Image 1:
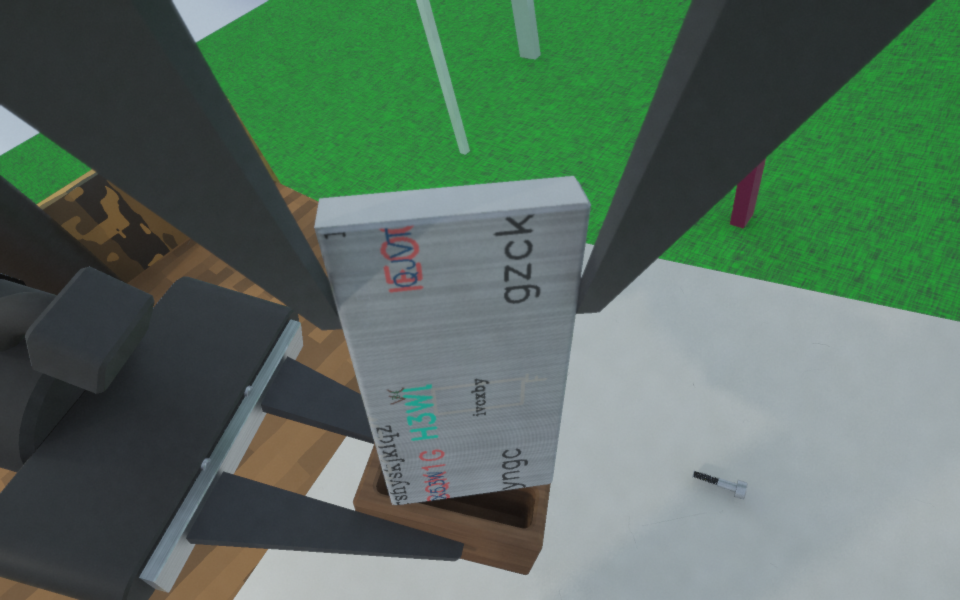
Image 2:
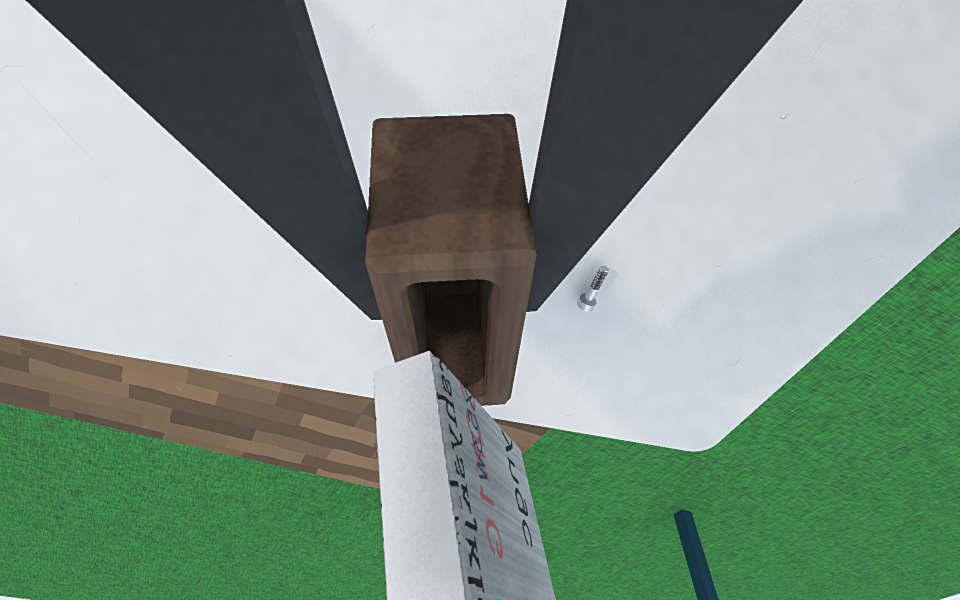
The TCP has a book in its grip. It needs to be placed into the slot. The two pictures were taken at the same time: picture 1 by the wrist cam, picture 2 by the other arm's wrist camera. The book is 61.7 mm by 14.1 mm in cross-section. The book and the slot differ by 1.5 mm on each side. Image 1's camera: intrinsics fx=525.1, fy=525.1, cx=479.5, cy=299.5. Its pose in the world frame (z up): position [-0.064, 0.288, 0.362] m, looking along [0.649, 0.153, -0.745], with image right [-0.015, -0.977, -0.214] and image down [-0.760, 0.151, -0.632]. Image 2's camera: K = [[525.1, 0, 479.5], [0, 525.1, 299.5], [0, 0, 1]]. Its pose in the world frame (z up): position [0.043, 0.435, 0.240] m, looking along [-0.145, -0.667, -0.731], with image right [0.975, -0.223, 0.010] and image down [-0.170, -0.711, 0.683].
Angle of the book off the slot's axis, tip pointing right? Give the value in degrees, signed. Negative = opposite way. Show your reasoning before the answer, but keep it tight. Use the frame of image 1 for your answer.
Tip at (471, 478)
50 mm back along its center line: (466, 400)
If it were straight, that would be at (480, 417)
The difference has a component of 14.9 px left
At about 3.12 px/mm, that's 14.9 / 3.12 = 4.8 mm
Its back end leans asin(4.8 / 50) = 6° that way, so its tip points right
So: 6

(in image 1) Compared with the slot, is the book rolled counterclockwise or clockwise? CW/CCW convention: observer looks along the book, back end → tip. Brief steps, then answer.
Across its tip, its midline runs from (393, 489) to (548, 468)
Matched to the slot, that would run from (397, 465) to (549, 493)
So it's rolled about 20° counterclockwise
So: counterclockwise

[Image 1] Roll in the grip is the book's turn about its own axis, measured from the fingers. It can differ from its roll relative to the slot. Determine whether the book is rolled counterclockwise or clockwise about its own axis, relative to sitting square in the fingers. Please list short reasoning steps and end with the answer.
Across its tip, its midline runs from (393, 489) to (548, 468)
Square in the fingers, that would run from (393, 484) to (549, 473)
So it's rolled about 4° counterclockwise
So: counterclockwise

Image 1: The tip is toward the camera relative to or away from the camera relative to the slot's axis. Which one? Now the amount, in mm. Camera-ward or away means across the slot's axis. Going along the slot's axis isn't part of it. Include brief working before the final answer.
Image 1: tip at (471, 478), slot at (456, 489)
Image 2: tip at (459, 417), slot at (454, 356)
Let g be the gap along the axis, d the offset away from image 1's camera, and s the offset to the right in image 1
s ≈ 5.7 mm
In image 1 it looks 4.1 mm out along the axis: 0.35 g + 0.93 d - 0.03 s = 4.1
In image 2 it looks 14.4 mm out along the axis: 0.9 g - 0.06 d + 0.42 s = 14.4
Solving: g = 13.3 mm, d = -0.4 mm
So: toward, 0.4 mm

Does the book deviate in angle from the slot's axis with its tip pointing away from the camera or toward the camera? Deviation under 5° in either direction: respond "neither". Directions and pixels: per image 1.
toward

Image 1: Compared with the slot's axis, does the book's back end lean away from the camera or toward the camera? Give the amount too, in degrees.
away, 7°
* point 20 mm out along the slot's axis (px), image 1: (457, 469)
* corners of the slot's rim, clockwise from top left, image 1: (387, 451), (537, 487), (531, 529), (373, 490)
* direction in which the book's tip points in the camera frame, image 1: [0.02, 0.74, 0.67]
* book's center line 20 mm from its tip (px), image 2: (473, 501)
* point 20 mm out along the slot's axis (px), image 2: (458, 438)
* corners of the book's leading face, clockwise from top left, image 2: (374, 371), (430, 352), (517, 448), (478, 460)
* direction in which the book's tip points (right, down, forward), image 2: [-0.18, -0.78, 0.60]
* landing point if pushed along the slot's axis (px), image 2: (456, 366)
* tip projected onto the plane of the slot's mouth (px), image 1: (470, 491)

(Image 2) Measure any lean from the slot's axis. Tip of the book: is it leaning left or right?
Left.

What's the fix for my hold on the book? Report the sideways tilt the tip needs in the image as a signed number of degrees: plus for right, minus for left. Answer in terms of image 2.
6°
